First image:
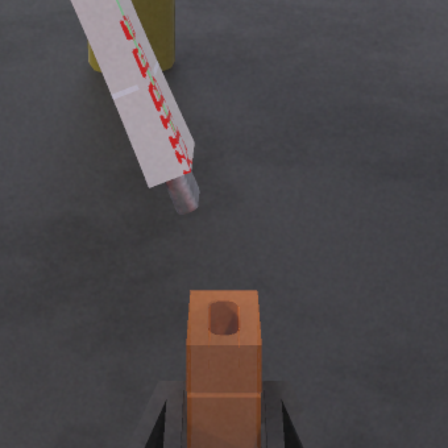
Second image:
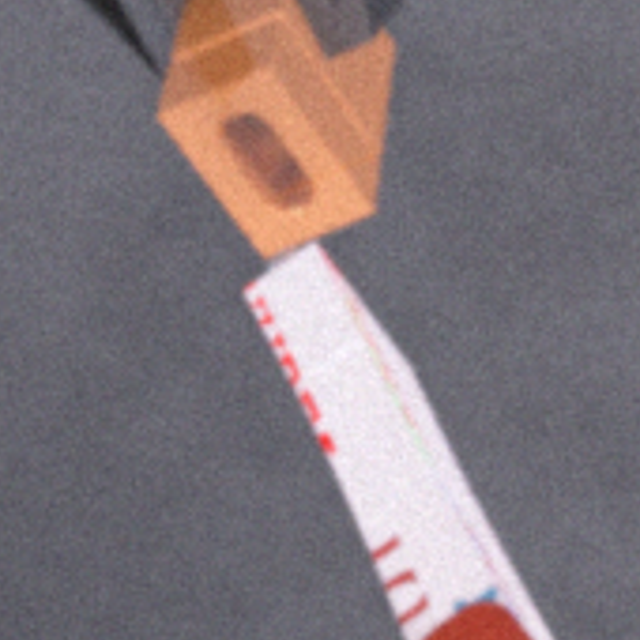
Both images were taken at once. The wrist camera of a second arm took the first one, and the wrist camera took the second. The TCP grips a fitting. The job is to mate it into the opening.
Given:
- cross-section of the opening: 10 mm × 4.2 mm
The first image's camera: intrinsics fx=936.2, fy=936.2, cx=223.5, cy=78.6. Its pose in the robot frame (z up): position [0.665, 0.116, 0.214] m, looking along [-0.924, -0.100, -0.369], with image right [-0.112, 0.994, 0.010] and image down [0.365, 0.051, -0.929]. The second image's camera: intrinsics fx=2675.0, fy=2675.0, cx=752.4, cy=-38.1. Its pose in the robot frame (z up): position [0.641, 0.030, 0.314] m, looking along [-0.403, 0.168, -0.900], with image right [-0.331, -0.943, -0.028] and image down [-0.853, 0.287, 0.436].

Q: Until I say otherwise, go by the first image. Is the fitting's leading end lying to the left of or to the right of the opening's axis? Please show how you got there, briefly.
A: Leading end at (189, 202), opening at (224, 316)
Gap along the axis ≈ 16.4 mm
Pushed straight in, it lands at (190, 311)
Its miss has a component of 33.7 px to the left
Scale that way ≈ 7.14 px/mm
Offset = 33.7 / 7.14 = 4.7 mm
Answer: Left
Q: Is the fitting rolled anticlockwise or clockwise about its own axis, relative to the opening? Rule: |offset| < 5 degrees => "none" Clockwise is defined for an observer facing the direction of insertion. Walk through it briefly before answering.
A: Across its leading end, its midline runs from (179, 205) to (198, 198)
Matched to the opening, that would run from (179, 205) to (198, 198)
So it's rolled about 0°
Answer: none
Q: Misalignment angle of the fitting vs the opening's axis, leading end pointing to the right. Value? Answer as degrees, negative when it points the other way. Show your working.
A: Leading end at (189, 202)
20 mm back along its center line: (131, 69)
If it were straight, that would be at (187, 59)
The difference has a component of 56.3 px to the left
At about 7.59 px/mm, that's 56.3 / 7.59 = 7.4 mm
Its rear end leans asin(7.4 / 20) = 22° that way, so its leading end points to the right
Answer: 22
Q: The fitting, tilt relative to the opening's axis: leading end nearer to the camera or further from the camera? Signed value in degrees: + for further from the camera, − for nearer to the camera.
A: -2
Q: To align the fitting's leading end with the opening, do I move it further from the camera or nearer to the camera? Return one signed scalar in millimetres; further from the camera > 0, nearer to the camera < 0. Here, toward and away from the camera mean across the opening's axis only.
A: -1.5
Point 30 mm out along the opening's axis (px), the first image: (224, 108)
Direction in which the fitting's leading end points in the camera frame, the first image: [0.37, 0.91, 0.20]
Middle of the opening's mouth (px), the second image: (266, 164)
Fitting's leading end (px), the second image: (308, 290)
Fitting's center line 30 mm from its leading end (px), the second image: (423, 517)
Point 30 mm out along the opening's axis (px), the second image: (217, 430)
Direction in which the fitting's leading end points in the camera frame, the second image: [-0.38, -0.37, 0.85]
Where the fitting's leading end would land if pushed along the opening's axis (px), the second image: (329, 154)
